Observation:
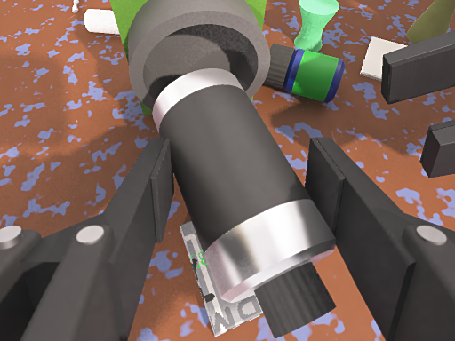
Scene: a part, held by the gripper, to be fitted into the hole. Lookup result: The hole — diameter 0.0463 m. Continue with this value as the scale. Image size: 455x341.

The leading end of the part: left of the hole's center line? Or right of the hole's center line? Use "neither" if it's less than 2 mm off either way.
Left

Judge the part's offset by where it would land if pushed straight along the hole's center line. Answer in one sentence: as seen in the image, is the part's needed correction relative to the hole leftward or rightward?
Its needed correction is rightward.

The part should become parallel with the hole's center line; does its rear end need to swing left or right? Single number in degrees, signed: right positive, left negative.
-11

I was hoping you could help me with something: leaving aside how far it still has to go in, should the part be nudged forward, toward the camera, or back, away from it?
forward

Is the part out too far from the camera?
Yes

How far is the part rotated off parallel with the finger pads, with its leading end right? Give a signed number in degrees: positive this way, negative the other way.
-23

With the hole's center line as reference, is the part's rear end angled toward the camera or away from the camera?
Away

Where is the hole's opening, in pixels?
[202, 74]

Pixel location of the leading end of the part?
[196, 100]

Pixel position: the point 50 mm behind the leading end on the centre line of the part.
[251, 211]

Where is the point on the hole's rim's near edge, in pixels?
[192, 25]

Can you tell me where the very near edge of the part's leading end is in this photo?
[189, 72]

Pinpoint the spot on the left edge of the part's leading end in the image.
[157, 115]

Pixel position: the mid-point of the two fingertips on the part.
[239, 165]

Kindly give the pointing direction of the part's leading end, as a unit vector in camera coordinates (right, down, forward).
[-0.39, -0.76, 0.52]

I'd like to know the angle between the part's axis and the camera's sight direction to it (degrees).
52 deg

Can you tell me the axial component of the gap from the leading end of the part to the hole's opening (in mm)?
7 mm

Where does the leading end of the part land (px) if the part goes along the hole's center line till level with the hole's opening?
[193, 88]
